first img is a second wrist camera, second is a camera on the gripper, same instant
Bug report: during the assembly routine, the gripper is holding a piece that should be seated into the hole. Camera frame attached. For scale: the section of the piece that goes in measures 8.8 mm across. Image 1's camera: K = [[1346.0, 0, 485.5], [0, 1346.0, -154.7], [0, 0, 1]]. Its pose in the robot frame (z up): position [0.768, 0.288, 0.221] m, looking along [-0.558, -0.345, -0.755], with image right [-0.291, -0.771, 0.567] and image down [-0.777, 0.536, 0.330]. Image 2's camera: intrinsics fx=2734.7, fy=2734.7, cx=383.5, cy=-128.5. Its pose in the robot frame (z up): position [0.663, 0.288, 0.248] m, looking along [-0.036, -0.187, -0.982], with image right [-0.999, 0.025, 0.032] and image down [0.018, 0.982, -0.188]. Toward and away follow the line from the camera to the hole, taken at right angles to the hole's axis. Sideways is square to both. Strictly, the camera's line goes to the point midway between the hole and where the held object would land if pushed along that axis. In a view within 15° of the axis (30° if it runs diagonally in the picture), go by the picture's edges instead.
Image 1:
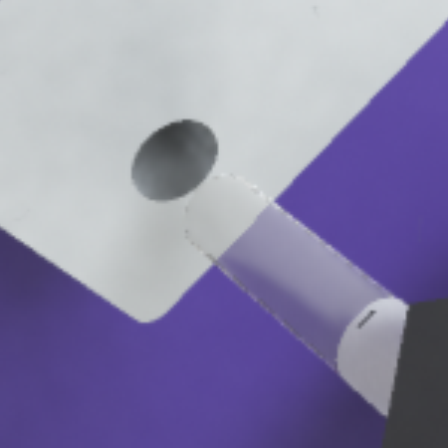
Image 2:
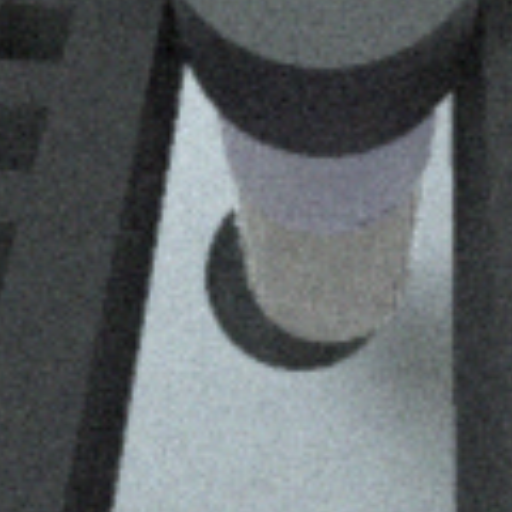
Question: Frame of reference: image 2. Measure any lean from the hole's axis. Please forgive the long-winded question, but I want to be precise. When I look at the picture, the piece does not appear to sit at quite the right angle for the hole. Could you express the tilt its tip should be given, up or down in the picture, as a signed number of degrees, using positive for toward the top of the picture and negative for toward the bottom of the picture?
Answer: +8°
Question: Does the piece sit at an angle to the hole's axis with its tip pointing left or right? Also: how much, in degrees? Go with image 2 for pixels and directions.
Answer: right, 1 deg
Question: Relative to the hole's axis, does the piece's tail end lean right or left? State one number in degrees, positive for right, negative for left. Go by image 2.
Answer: -1
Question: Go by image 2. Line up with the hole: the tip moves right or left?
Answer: left
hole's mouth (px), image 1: [175, 160]
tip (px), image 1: [214, 208]
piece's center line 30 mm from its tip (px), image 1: [377, 343]
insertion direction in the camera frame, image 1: [-0.57, -0.33, 0.75]
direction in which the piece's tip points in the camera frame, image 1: [-0.66, -0.24, 0.71]
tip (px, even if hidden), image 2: [329, 260]
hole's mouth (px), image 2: [299, 274]
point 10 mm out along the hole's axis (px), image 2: [300, 266]
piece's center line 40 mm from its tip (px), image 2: [327, 66]
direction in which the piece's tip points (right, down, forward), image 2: [-0.02, 0.32, 0.95]
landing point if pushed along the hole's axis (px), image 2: [327, 268]
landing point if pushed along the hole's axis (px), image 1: [183, 167]
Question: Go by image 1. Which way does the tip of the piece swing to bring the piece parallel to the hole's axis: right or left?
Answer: right
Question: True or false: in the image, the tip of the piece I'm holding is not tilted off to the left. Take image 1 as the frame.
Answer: False
